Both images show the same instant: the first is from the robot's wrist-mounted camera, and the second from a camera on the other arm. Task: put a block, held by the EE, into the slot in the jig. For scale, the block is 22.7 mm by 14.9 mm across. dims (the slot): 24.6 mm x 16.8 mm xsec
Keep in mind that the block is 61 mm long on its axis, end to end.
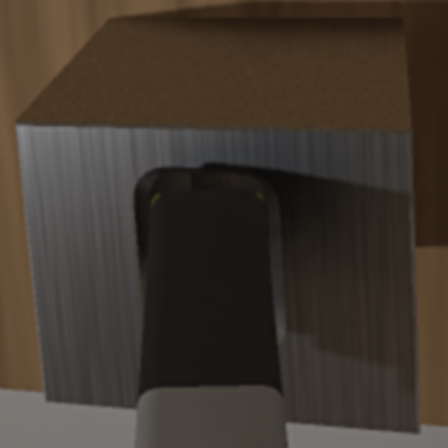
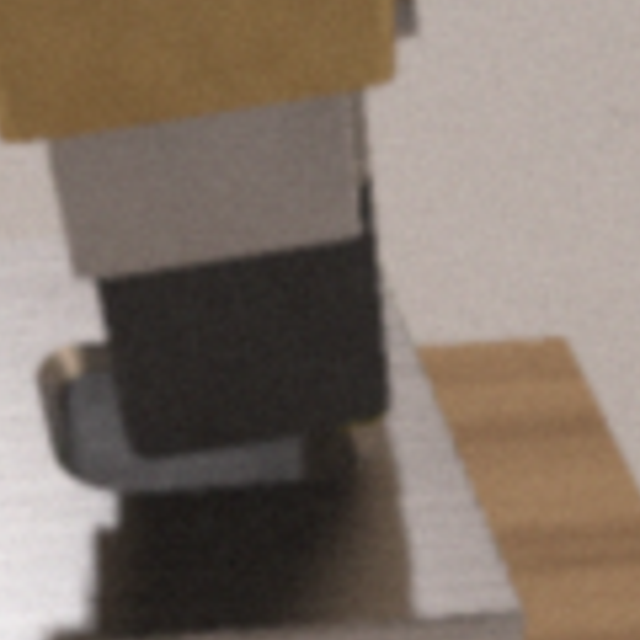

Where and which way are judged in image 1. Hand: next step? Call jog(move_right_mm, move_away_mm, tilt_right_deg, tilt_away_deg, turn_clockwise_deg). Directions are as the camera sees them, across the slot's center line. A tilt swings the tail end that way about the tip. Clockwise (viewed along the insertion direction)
jog(0.4, 3.5, -14, -8, -4)
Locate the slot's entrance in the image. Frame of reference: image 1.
(209, 262)
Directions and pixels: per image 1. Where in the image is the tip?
(208, 254)
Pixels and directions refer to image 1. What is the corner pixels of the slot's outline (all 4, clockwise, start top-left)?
(144, 178), (263, 183), (273, 345), (157, 337)
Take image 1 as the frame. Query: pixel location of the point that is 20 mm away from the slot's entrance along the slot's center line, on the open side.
(176, 363)
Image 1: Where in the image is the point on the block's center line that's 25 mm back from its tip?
(211, 429)
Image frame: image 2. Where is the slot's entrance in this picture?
(208, 407)
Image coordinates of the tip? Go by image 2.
(251, 379)
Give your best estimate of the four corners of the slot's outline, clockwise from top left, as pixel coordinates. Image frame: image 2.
(52, 357), (325, 340), (369, 459), (81, 480)
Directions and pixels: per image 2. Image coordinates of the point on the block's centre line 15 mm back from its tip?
(234, 262)
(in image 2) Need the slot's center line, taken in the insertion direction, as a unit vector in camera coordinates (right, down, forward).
[-0.05, 0.84, 0.55]
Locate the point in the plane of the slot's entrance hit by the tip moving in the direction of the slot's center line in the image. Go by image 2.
(248, 410)
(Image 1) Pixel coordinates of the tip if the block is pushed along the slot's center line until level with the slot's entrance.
(213, 240)
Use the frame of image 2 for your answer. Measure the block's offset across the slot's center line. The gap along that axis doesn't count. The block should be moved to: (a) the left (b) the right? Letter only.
a
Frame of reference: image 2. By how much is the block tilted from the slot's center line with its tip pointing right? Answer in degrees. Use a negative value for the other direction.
+9
